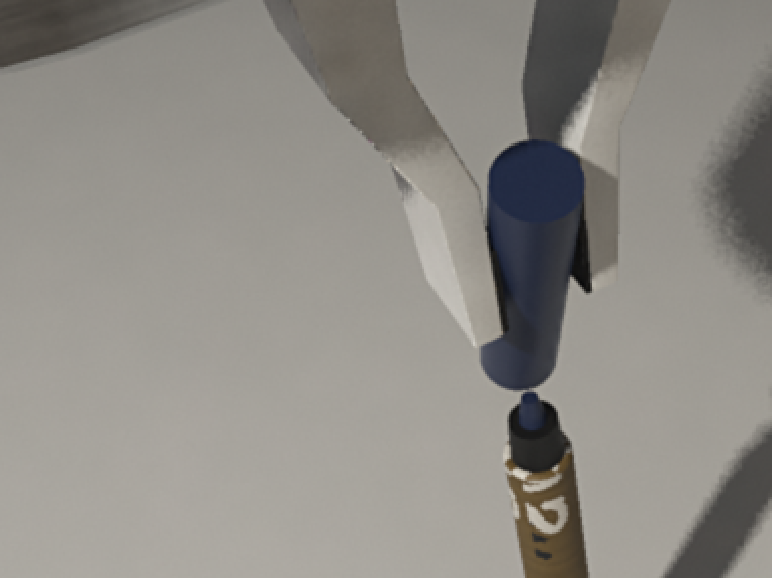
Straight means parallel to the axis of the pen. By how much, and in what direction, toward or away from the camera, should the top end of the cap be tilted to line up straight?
18.9° away from the camera

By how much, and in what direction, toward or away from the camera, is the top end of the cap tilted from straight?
18.9° toward the camera

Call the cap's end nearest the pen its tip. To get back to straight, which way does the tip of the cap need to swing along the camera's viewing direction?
Toward the camera

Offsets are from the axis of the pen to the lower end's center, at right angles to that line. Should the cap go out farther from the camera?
No

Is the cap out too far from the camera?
Yes

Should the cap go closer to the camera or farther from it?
Closer

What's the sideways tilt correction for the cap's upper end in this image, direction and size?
Left, 6.1°

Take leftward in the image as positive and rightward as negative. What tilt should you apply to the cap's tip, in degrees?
-6.1°

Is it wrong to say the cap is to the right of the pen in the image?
Yes
